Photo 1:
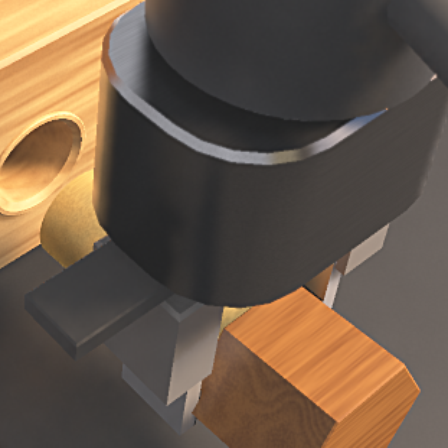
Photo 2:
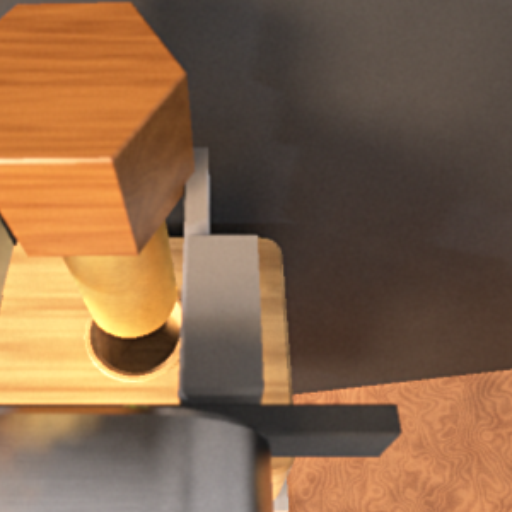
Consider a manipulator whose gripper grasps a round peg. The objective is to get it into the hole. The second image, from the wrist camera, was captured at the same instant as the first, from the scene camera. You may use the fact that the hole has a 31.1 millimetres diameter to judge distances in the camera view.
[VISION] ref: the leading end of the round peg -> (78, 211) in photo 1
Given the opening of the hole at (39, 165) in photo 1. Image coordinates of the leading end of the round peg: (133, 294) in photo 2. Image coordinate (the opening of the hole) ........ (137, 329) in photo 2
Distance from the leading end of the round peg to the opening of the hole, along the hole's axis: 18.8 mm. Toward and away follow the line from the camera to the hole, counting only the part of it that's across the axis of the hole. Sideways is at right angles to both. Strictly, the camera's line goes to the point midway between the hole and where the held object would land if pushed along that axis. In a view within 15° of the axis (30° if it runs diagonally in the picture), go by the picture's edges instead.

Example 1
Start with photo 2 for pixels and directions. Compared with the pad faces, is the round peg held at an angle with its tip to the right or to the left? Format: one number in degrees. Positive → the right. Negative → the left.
1.0
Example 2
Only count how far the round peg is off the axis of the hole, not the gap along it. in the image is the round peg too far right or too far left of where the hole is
too far right
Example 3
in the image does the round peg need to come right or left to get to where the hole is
left
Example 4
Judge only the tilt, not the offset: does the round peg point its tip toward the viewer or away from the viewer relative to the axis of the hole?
Away
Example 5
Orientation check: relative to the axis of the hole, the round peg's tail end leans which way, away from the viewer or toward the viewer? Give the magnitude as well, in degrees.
2.2 deg toward
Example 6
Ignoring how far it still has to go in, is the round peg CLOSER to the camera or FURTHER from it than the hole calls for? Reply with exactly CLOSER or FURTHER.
FURTHER
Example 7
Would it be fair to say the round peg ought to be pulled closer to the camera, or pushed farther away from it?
pulled
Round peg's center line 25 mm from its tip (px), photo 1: (136, 260)
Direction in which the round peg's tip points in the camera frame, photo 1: [-0.60, -0.48, 0.64]
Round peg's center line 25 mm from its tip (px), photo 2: (121, 260)
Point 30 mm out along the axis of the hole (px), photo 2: (127, 291)
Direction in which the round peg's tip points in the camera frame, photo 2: [0.02, 0.55, 0.83]
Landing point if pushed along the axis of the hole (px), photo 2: (139, 317)
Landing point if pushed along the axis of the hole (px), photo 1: (38, 176)
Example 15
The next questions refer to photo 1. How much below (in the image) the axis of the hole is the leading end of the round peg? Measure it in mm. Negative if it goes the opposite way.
2.4
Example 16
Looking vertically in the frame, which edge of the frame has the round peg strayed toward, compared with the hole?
The bottom edge
